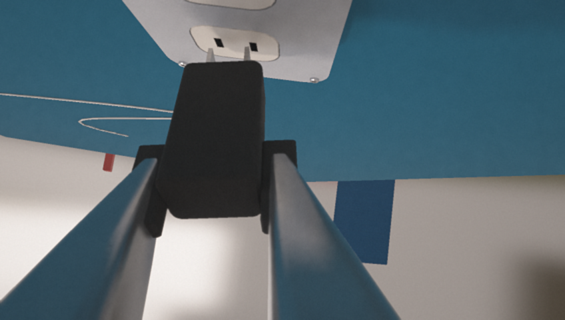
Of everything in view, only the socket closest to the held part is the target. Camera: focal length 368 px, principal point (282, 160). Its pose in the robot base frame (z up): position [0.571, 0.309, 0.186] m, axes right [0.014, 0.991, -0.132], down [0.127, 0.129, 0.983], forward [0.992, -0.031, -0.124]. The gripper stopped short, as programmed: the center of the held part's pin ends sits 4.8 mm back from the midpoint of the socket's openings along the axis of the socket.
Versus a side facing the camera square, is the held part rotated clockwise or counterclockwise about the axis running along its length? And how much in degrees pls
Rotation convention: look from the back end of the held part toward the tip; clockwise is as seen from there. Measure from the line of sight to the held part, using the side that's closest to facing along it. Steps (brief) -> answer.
Across its tip, its midline runs from (210, 55) to (250, 53)
Square to the camera, that would run from (209, 50) to (249, 57)
So it's rolled about 14° counterclockwise
Final answer: 14 deg counterclockwise
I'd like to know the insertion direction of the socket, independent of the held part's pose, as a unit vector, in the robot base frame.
[0.00, 0.00, -1.00]
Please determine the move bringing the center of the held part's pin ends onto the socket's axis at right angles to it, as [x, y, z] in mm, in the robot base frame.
[2.4, 1.2, 0.0]
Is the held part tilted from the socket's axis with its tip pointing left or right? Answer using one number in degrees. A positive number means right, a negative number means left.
-1
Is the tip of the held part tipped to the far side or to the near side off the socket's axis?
far side
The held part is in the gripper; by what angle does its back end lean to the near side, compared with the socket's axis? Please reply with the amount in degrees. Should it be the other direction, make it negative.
33
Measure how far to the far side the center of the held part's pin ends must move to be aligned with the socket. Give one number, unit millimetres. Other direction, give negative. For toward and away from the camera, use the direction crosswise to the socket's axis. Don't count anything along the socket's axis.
2.1
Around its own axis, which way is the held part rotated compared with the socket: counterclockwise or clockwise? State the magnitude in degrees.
3 deg counterclockwise
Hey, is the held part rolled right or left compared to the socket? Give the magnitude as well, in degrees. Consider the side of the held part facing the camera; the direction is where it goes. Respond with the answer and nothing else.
3 deg left
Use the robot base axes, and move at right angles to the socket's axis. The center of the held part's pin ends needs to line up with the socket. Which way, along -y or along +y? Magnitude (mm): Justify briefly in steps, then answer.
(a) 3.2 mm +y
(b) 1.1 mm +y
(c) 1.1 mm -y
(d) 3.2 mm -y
Move right ≈ 1.6 mm, along [0.21, 0.98, 0.00]
Move to the far side ≈ 2.1 mm, along [0.98, -0.21, 0.00]
y: 1.6 × 0.98 + 2.1 × -0.21 = 1.1 mm
Final answer: b
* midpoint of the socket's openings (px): (236, 45)
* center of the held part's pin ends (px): (230, 54)
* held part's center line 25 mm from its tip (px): (224, 101)
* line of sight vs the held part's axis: 35 deg
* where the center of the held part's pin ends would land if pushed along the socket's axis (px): (232, 41)
